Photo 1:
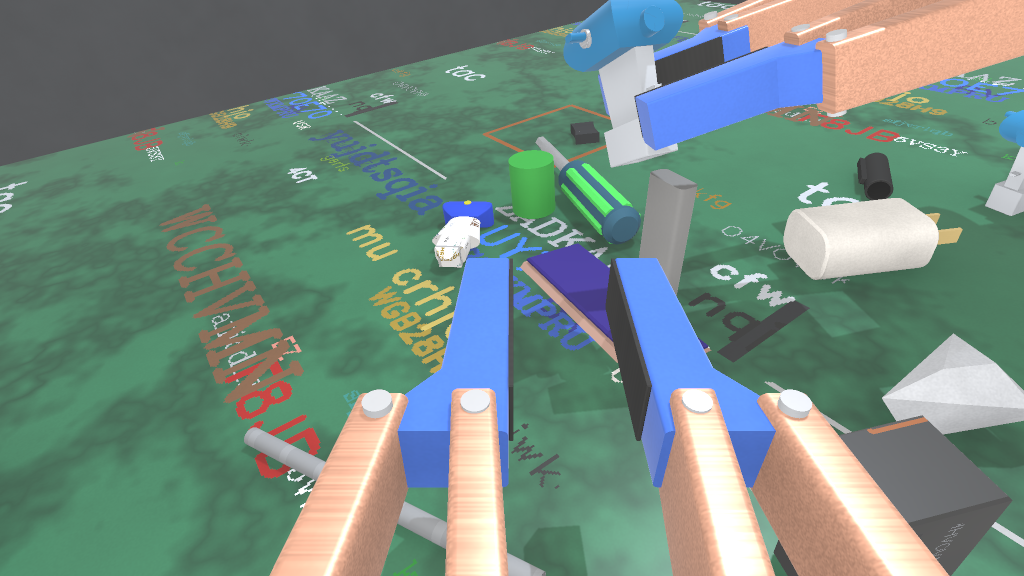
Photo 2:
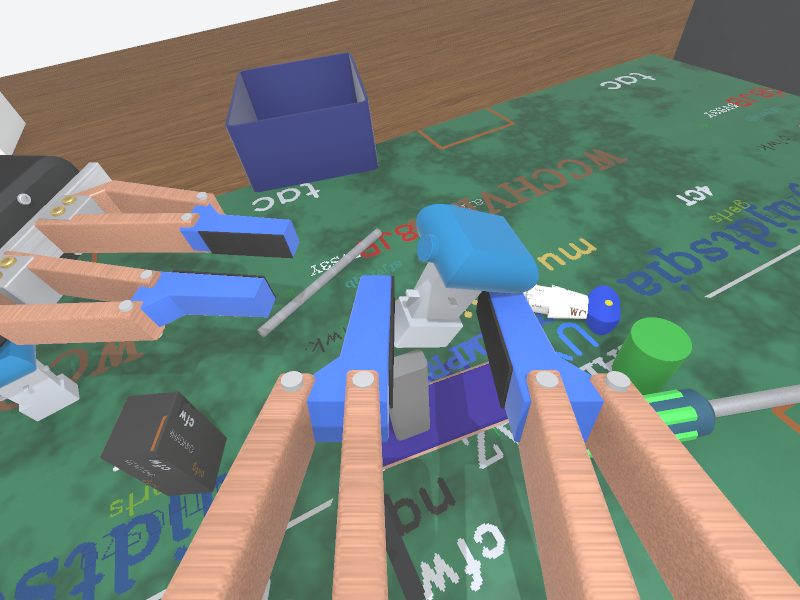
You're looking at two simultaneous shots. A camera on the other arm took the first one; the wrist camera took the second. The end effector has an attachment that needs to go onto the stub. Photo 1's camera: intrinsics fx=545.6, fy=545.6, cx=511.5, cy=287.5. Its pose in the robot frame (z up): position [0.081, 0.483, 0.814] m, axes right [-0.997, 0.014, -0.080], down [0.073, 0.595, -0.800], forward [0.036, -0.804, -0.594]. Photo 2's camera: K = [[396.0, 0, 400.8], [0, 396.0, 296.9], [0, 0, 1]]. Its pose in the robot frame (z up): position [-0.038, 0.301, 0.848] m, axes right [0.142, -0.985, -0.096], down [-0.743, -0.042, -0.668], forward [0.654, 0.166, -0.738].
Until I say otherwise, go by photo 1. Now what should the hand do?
Tilt the attachment's back end 18° right and 24° towards the camera, pivoting on its leading end. Shift the attachment 10 mm right and 1 mm towards the camera. Then guide it straight on.

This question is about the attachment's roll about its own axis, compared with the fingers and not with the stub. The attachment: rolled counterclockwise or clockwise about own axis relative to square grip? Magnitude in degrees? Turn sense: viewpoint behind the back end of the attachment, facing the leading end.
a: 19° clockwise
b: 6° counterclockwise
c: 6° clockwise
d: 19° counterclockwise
d

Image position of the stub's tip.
[673, 178]

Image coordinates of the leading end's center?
[643, 159]

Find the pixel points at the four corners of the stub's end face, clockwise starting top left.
[647, 172], [665, 167], [700, 185], [681, 190]

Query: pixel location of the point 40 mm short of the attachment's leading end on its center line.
[619, 31]

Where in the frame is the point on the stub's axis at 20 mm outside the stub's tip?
[683, 116]

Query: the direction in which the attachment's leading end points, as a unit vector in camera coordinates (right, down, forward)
[0.21, 0.97, 0.12]

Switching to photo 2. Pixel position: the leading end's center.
[415, 333]

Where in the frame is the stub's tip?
[402, 364]

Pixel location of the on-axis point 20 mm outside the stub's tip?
[397, 332]

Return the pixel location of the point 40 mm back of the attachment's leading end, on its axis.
[478, 246]

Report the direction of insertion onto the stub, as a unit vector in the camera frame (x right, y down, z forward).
[0.07, 0.62, 0.78]

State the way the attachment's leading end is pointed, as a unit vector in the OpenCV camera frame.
[-0.41, 0.66, 0.63]

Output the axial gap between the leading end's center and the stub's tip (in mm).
5 mm

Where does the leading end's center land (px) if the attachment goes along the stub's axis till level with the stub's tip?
[416, 341]

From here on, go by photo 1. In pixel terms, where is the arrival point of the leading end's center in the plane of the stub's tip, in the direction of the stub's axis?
[641, 174]
